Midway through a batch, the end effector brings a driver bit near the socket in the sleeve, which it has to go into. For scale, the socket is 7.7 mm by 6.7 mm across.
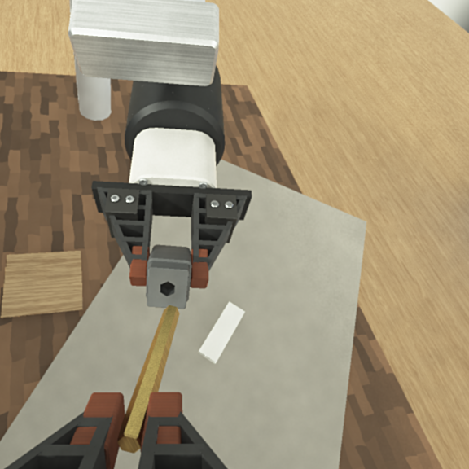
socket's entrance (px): [167, 288]
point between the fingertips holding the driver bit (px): [137, 407]
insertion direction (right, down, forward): [-0.03, -0.30, 0.95]
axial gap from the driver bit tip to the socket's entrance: 10 mm
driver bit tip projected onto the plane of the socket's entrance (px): [172, 302]
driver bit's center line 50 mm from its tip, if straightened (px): [166, 383]
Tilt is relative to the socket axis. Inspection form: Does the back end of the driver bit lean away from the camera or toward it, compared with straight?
The back end leans 6° away from the camera.
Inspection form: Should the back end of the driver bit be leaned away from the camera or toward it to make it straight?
The back end should be leaned 6° toward the camera.
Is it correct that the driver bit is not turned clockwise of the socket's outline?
Yes
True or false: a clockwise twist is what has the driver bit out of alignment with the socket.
False
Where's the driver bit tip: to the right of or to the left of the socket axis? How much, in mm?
right, 3 mm
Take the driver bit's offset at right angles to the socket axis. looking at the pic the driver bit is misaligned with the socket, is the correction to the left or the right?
to the left
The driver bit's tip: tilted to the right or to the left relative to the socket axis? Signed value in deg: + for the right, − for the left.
7
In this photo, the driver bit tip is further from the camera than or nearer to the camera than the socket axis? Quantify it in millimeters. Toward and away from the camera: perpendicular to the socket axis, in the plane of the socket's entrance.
further, 7 mm
